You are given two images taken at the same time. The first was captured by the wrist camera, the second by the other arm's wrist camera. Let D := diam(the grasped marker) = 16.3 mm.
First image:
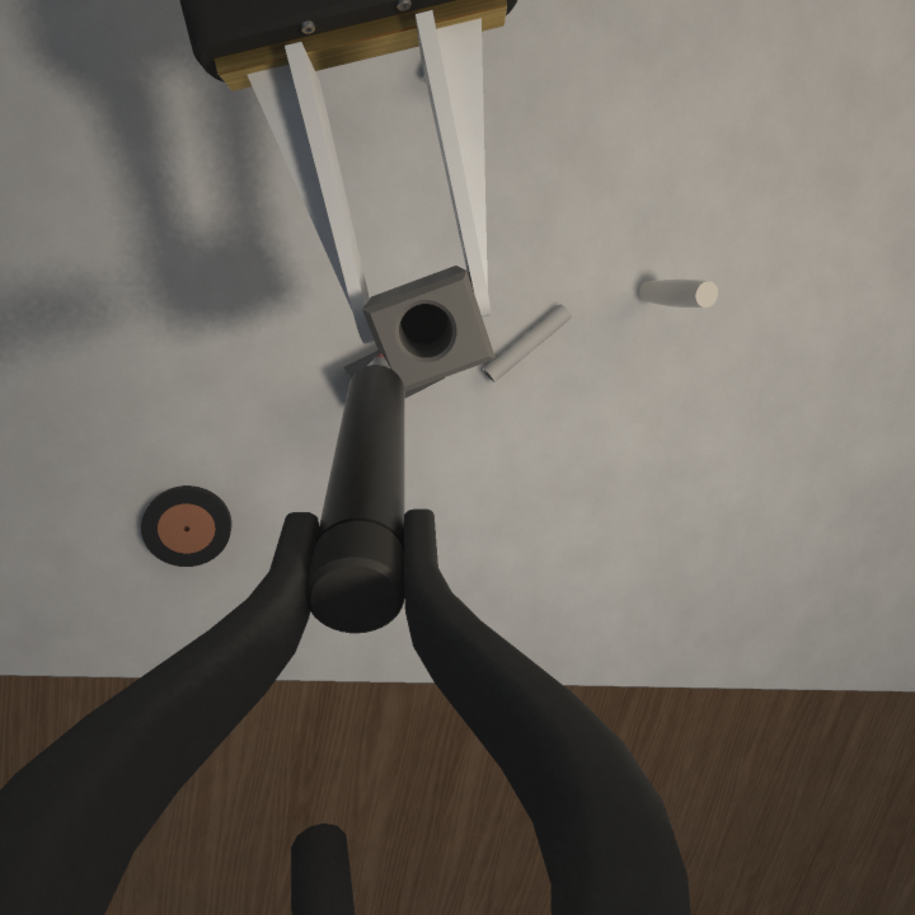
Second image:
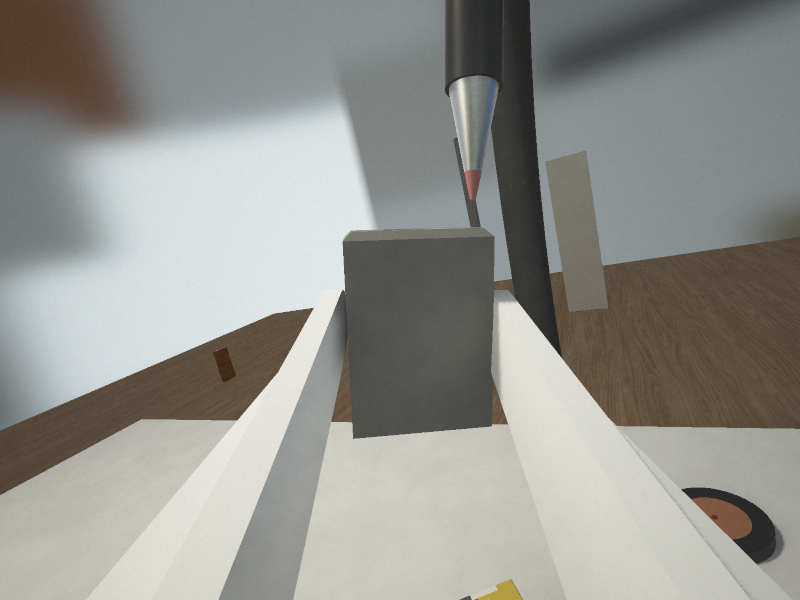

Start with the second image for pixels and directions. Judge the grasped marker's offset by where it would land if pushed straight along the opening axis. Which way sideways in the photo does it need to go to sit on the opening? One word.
left

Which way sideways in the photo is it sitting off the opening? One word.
right

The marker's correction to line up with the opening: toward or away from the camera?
Toward

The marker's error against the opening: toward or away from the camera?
Away

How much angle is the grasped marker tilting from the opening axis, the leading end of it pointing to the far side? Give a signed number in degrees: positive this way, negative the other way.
-9

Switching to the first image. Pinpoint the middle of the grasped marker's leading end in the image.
(380, 356)

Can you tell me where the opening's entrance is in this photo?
(425, 331)

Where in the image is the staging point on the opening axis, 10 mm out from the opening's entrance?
(426, 335)

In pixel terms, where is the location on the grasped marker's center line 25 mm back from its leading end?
(377, 383)

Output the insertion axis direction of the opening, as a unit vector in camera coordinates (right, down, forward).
[-0.08, -0.33, 0.94]

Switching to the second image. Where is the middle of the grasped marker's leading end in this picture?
(472, 199)

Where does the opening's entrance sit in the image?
(415, 229)

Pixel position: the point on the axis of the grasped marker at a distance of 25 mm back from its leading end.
(473, 111)

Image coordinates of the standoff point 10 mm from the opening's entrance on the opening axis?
(414, 192)

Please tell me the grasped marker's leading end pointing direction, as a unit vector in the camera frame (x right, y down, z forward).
[0.00, 1.00, 0.03]

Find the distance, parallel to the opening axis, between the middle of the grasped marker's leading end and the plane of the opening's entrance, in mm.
7.7 mm

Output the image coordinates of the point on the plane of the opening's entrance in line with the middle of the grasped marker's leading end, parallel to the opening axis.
(472, 227)

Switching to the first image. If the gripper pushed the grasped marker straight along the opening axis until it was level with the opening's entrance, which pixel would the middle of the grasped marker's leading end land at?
(381, 352)

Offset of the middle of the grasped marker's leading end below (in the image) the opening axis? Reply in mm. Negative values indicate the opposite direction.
6.9
